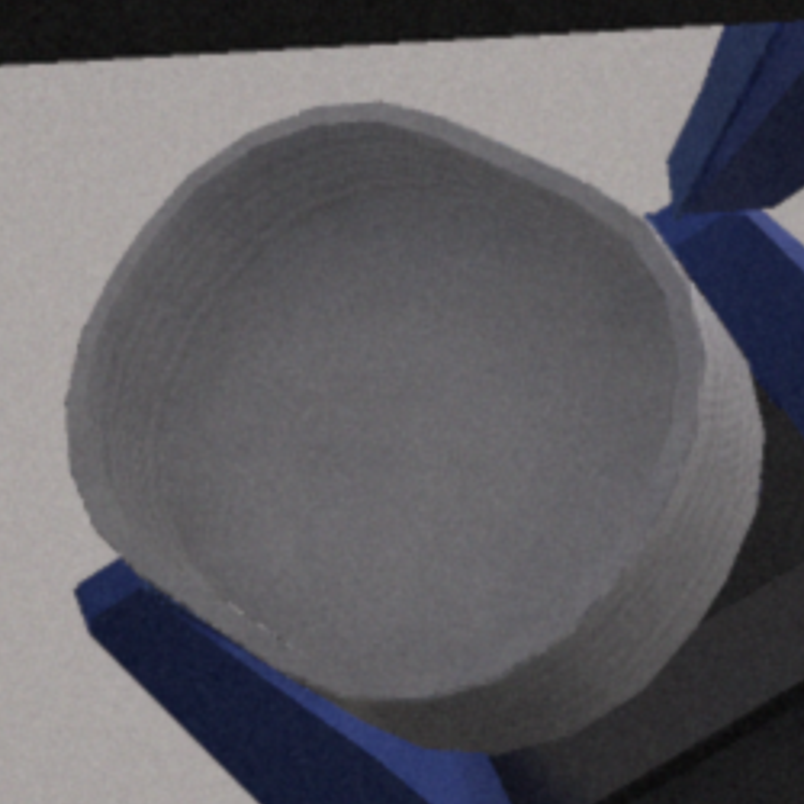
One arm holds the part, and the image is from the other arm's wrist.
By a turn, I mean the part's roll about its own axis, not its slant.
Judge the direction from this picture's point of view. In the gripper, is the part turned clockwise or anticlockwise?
Anticlockwise
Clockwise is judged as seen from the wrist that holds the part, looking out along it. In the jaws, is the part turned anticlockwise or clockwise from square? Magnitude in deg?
Clockwise, 29°
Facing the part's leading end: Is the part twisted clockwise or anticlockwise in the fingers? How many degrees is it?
Anticlockwise, 29°
